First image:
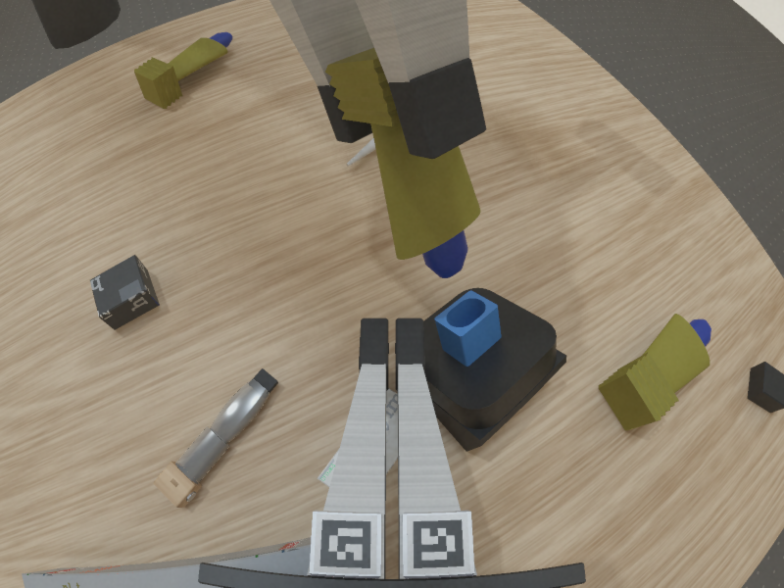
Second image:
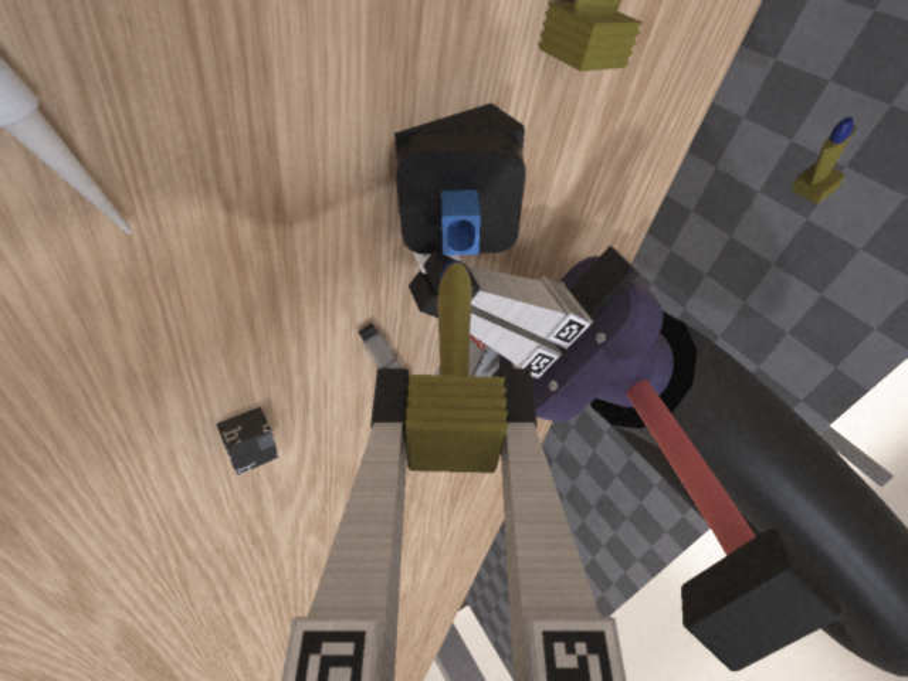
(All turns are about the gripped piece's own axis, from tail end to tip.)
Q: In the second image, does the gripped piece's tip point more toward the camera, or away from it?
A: Away

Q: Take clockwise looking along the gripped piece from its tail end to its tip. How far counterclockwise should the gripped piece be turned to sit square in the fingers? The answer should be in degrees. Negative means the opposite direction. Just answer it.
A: 3

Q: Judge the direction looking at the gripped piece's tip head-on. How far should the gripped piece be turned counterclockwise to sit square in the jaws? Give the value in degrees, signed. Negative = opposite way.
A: -3
